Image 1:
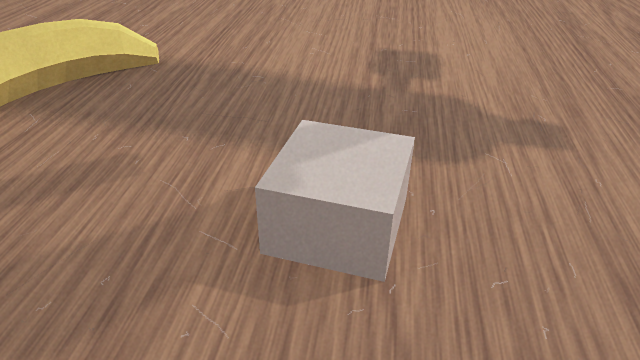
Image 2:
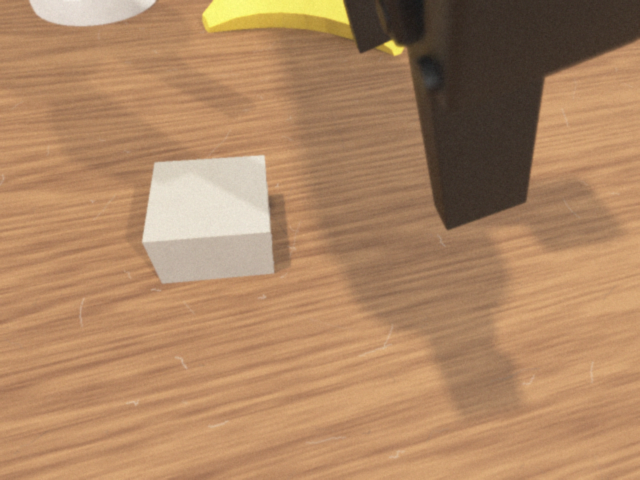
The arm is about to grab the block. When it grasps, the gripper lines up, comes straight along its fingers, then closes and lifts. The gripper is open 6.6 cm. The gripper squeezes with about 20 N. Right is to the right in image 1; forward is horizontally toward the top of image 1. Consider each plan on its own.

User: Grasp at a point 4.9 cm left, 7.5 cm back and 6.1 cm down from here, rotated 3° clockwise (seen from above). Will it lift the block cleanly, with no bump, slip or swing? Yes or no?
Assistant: Yes

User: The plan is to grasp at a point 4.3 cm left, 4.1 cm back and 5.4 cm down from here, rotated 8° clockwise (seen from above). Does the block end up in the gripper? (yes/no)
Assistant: yes

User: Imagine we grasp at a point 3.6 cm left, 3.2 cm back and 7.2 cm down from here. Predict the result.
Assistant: It's held firmly, and lifts cleanly.

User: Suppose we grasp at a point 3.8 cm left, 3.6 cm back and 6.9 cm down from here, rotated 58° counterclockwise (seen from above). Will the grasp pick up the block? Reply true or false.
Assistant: false

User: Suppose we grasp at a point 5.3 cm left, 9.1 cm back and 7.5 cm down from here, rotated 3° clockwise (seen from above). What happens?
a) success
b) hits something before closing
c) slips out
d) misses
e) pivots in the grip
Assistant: d

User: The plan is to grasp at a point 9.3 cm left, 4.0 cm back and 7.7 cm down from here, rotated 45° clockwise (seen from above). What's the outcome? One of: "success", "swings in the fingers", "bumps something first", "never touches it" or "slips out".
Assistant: bumps something first

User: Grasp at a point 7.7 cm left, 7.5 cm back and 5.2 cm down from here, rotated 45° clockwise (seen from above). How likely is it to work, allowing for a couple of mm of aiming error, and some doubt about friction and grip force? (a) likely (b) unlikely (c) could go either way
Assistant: b

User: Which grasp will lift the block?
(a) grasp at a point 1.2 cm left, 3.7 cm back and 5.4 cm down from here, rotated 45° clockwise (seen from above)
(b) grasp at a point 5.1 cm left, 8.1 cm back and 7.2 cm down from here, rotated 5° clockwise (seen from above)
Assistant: (b)

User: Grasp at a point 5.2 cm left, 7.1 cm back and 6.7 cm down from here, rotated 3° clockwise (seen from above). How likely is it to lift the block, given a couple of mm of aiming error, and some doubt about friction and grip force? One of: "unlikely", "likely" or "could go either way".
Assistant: likely

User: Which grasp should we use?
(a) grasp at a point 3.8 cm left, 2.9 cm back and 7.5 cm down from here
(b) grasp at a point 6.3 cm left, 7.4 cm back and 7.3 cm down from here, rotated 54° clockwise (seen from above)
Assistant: (a)
